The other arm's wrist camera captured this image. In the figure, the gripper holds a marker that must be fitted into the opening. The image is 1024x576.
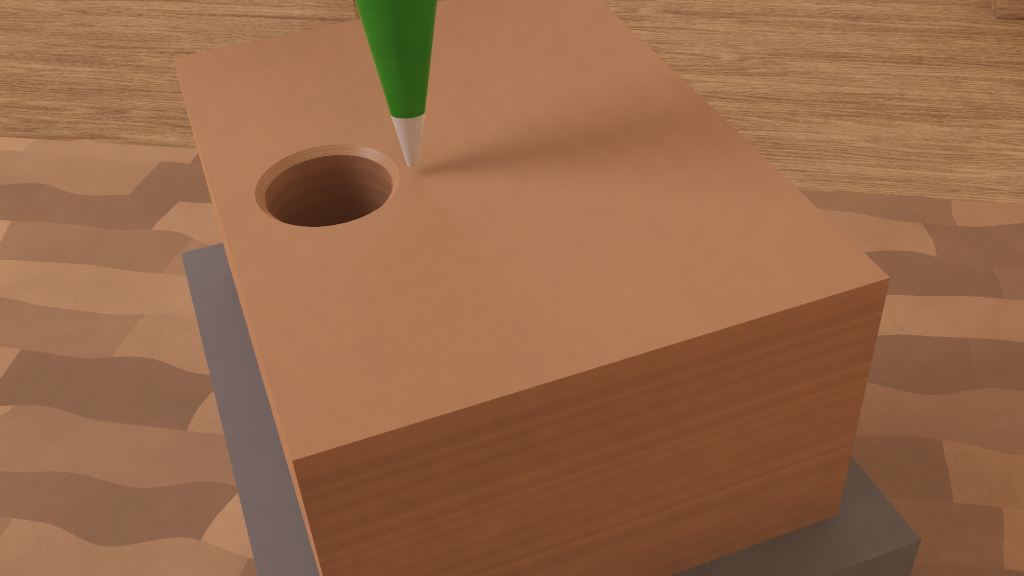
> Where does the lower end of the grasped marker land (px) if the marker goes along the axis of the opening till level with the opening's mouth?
x=414, y=172
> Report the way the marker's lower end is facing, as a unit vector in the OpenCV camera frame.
[0.05, 0.88, 0.46]
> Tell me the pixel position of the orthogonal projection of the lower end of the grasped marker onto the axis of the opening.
x=326, y=175
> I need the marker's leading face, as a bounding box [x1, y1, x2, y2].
[407, 162, 418, 166]
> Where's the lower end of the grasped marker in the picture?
x=412, y=164
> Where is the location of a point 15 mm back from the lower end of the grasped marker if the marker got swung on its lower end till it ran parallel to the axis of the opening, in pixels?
x=400, y=67
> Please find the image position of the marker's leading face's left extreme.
x=407, y=165
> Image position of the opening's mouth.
x=327, y=183
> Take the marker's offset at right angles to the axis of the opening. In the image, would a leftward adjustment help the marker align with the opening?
Yes
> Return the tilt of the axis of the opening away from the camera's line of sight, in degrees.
57°
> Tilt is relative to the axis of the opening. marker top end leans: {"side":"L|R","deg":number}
{"side":"R","deg":2}
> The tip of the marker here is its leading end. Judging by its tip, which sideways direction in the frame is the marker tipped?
Left
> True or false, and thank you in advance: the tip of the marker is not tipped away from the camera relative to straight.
True
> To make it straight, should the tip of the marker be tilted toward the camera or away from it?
The tip should be tilted 12° away from the camera.
